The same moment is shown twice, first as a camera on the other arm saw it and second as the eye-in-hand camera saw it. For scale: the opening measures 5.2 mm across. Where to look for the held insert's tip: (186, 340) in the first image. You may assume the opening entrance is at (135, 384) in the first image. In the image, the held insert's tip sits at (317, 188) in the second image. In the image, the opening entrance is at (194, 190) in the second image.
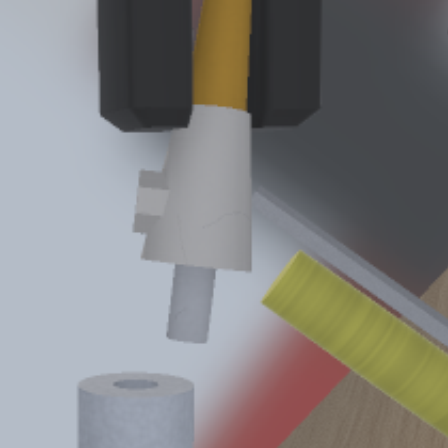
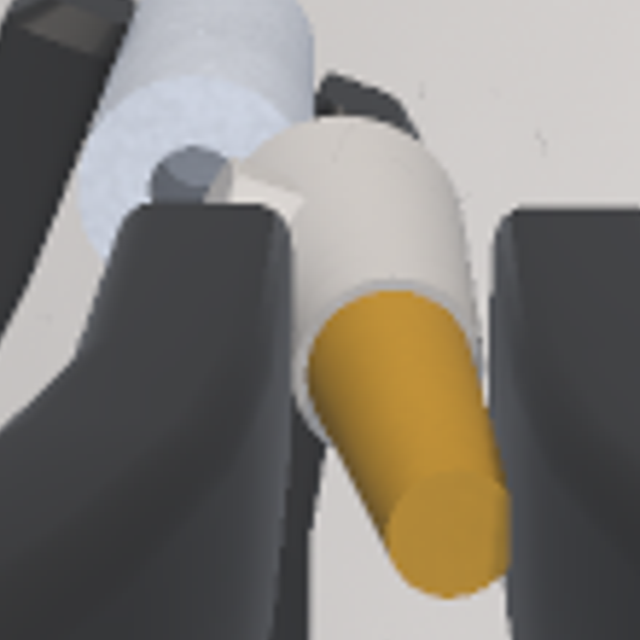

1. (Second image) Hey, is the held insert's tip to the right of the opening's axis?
yes

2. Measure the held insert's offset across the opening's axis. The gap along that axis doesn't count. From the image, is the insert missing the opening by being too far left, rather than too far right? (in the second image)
No

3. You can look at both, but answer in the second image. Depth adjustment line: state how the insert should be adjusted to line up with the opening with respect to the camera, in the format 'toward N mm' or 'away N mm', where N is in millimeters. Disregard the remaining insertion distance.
away 2 mm

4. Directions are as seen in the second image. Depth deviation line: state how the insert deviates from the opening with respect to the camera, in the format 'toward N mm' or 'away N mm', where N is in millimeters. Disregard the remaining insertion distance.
toward 2 mm

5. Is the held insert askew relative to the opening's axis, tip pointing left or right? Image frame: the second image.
left

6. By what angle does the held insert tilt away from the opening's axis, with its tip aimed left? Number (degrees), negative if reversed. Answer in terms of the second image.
6.9

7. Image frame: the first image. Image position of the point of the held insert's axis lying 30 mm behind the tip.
(217, 84)

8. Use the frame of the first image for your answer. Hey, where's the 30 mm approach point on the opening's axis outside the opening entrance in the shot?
(137, 117)

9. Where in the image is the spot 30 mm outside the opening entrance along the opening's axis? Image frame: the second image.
(157, 400)

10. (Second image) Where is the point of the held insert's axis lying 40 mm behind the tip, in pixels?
(439, 498)

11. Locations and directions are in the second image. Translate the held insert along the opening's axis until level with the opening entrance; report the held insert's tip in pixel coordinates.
(318, 164)

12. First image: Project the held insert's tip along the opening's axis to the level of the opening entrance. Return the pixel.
(186, 377)
